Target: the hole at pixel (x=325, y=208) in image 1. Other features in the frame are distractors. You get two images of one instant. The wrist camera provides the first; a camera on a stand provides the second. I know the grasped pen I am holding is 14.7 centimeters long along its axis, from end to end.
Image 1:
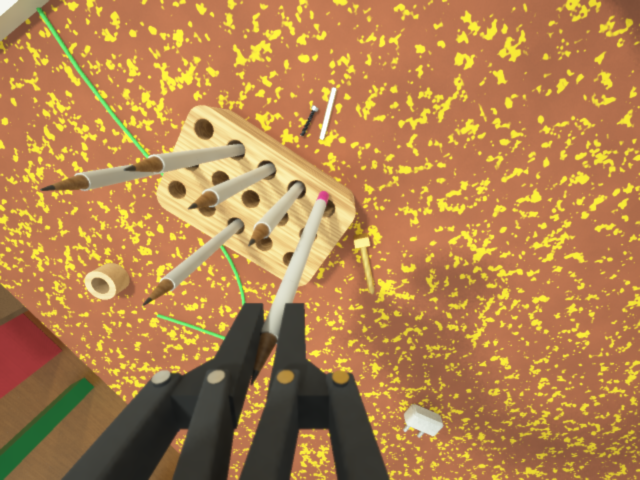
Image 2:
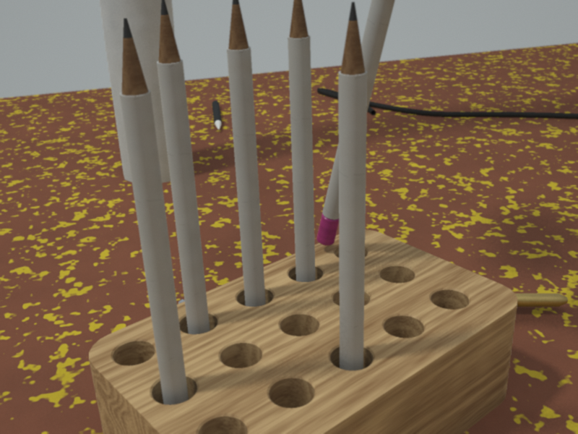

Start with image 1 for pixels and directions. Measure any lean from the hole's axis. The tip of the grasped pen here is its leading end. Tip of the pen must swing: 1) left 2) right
1

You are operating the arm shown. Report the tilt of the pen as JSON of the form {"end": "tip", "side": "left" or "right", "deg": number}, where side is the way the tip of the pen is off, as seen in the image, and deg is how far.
{"end": "tip", "side": "right", "deg": 5}

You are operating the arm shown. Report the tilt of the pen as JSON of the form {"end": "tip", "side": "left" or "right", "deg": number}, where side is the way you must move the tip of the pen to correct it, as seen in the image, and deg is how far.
{"end": "tip", "side": "left", "deg": 5}

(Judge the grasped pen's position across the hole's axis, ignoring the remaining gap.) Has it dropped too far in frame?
No

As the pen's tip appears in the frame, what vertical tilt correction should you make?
Tip tilted down

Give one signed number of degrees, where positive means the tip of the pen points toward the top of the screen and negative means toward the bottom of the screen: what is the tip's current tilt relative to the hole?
14
